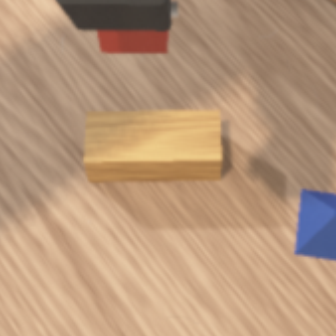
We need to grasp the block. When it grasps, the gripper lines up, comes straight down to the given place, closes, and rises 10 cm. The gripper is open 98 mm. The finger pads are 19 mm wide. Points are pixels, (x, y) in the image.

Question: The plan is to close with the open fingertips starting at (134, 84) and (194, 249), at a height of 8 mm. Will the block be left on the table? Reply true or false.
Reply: false
